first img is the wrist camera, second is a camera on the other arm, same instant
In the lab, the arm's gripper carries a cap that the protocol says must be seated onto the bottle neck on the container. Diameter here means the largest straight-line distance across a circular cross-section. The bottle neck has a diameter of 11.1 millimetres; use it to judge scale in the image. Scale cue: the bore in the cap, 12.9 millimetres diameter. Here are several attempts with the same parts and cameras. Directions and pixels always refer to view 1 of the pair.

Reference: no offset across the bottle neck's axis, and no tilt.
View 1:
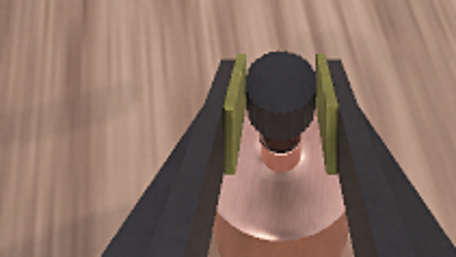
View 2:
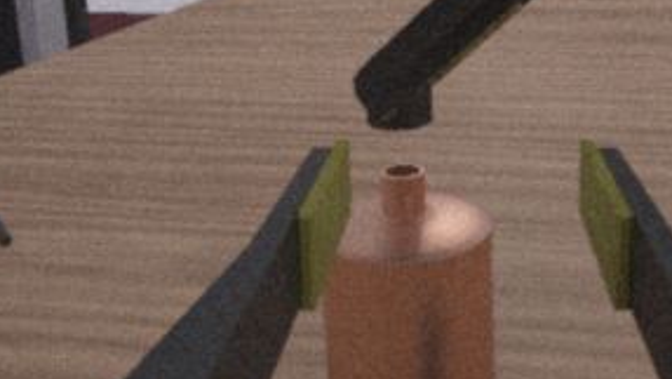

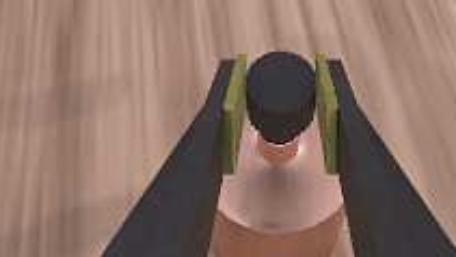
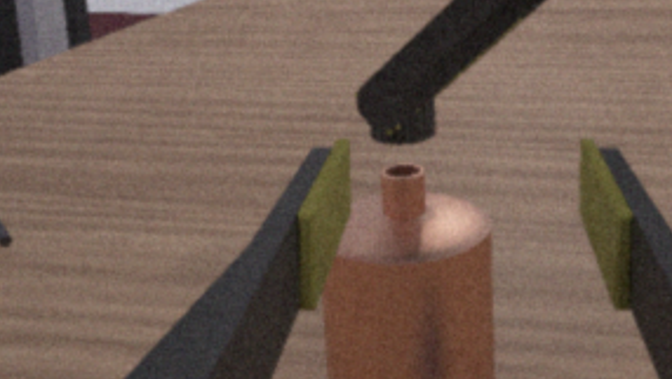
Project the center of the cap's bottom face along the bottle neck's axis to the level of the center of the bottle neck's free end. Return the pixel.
[279, 128]
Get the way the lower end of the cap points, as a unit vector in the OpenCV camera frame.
[0.00, 0.64, 0.77]

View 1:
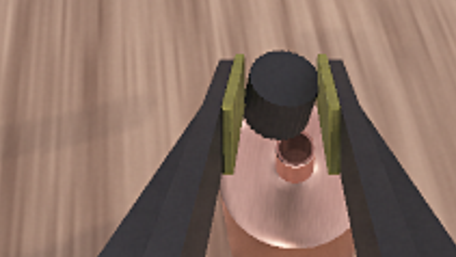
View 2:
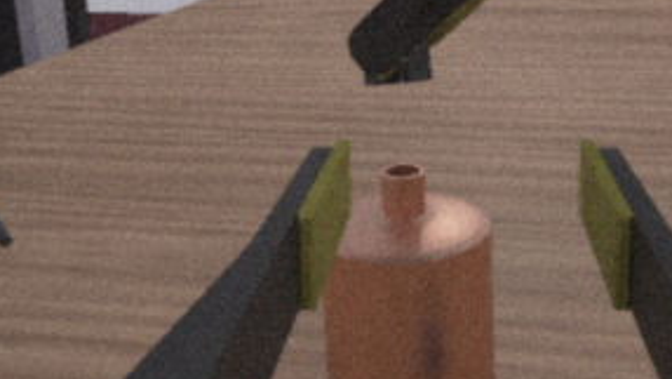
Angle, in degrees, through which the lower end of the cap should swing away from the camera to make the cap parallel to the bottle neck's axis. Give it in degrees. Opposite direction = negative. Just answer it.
+8
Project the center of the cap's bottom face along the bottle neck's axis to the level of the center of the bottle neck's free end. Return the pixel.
[276, 156]
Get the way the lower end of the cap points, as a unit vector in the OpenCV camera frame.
[-0.17, 0.73, 0.67]
